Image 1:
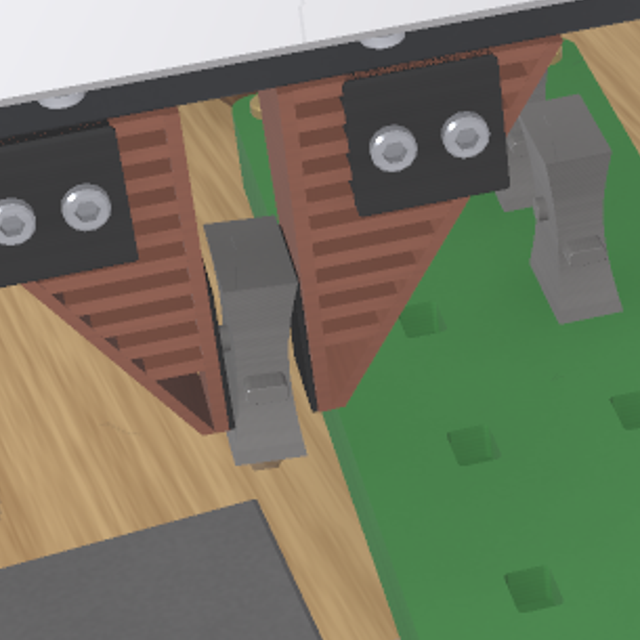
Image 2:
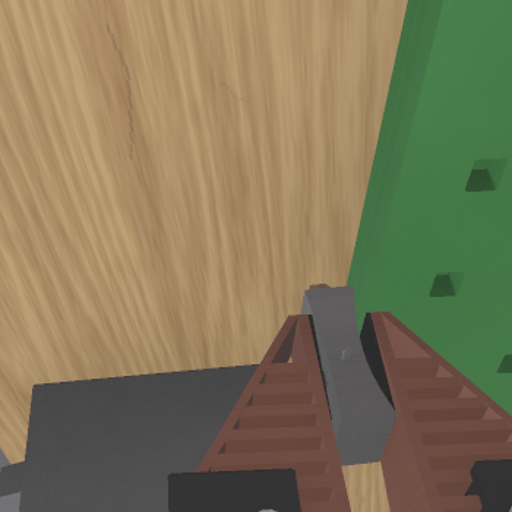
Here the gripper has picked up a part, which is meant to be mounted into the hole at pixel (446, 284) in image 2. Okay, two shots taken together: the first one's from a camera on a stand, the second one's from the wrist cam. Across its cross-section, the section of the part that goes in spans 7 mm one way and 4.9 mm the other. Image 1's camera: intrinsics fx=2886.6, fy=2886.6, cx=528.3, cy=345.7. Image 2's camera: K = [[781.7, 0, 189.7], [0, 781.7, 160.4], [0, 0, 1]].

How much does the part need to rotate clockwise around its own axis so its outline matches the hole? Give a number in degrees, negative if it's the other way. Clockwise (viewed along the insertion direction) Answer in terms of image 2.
-1

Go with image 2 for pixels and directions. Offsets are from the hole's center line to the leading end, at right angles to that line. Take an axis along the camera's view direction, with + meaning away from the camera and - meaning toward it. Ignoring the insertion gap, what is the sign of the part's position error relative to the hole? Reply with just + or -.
-

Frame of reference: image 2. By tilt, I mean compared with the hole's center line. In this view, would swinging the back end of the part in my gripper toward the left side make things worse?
No

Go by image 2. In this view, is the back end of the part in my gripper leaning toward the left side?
No
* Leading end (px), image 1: [263, 458]
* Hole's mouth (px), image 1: [473, 445]
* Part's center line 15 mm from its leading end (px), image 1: [256, 354]
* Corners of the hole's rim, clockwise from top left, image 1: [445, 432], [487, 423], [502, 457], [459, 467]
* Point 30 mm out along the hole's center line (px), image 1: [450, 235]
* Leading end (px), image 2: [316, 291]
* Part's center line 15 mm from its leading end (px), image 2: [338, 364]
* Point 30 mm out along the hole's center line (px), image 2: [500, 437]
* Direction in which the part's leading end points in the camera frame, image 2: [-0.12, -0.68, 0.72]
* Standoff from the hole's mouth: 3 mm
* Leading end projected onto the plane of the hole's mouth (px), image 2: [314, 280]
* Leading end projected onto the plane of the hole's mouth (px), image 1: [265, 475]
